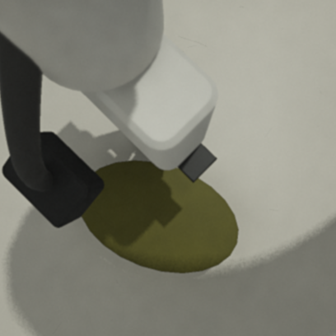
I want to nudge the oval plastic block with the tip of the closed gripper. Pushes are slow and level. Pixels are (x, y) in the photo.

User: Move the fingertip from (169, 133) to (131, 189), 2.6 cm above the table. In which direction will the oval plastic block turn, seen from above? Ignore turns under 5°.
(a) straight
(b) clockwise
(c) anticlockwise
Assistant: c
